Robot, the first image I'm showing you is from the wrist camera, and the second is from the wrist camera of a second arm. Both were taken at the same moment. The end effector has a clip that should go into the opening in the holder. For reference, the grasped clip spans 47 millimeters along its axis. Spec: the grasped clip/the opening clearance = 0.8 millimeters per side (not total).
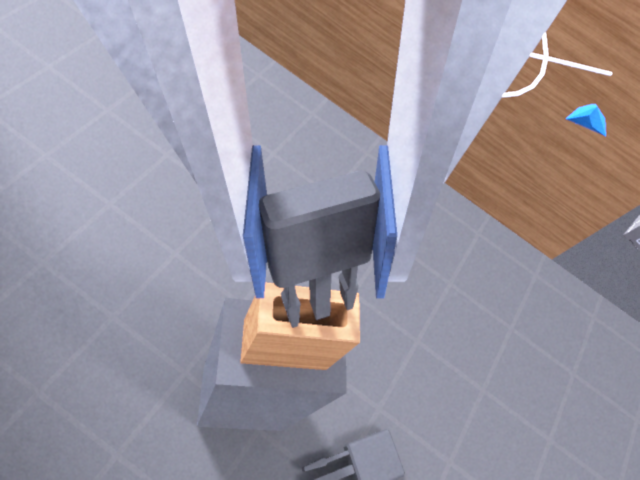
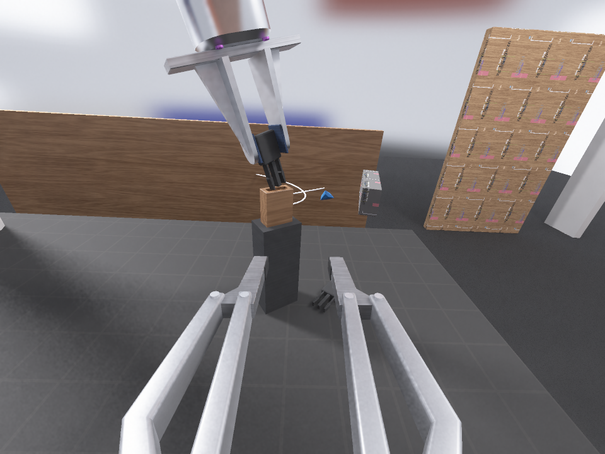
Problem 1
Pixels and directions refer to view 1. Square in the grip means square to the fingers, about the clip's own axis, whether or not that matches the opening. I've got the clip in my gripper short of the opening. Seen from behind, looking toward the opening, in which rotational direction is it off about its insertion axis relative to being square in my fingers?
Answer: Counter-clockwise

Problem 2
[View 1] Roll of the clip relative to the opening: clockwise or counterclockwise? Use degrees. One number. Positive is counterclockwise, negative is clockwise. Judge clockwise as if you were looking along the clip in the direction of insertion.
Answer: 19

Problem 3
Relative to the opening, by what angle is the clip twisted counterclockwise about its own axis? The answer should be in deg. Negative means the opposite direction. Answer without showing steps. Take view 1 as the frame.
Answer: 19

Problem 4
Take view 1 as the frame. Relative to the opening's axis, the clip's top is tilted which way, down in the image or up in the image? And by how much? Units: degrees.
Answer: 8° up

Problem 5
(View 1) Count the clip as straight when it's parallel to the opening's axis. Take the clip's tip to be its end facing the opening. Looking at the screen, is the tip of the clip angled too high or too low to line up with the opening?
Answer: Too low

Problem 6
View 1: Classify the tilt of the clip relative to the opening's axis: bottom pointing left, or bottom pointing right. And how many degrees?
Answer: 15° right

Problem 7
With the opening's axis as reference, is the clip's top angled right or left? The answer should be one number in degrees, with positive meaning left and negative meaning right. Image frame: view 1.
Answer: 15
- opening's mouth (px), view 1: [310, 311]
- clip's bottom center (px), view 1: [319, 309]
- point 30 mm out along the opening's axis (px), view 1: [344, 268]
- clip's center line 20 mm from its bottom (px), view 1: [319, 270]
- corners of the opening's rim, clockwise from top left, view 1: [273, 295], [347, 303], [347, 328], [271, 320]
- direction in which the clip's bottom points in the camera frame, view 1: [0.00, 0.58, 0.82]
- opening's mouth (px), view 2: [276, 188]
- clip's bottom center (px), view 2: [278, 185]
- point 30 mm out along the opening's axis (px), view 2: [276, 155]
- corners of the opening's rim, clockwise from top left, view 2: [264, 189], [284, 186], [288, 188], [268, 191]
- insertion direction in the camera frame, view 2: [-0.05, 0.88, 0.47]
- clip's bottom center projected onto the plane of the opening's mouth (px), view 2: [278, 188]
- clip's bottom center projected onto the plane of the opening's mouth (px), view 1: [317, 312]

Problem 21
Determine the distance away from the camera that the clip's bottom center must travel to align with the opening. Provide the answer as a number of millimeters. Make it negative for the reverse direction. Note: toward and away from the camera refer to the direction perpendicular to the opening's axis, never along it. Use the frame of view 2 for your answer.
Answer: -1

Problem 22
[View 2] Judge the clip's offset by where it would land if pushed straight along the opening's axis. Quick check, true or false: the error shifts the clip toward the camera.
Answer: False
